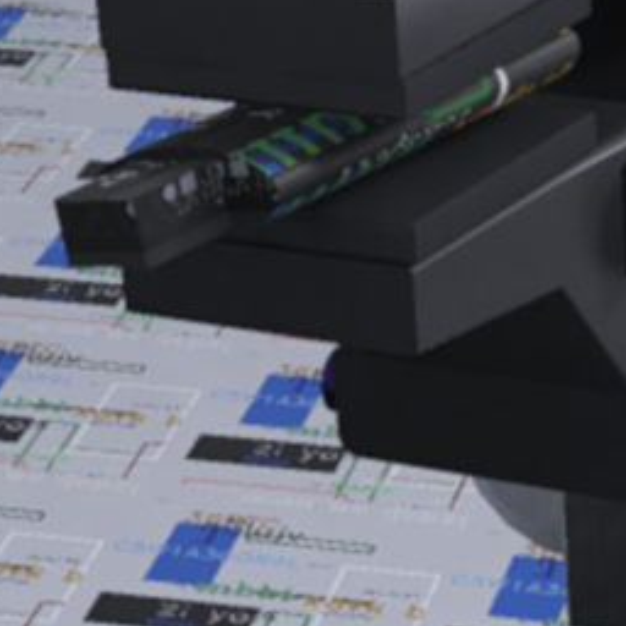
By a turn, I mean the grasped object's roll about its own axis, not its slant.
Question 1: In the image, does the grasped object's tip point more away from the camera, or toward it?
toward

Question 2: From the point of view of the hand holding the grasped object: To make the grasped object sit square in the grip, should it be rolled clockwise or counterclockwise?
counterclockwise
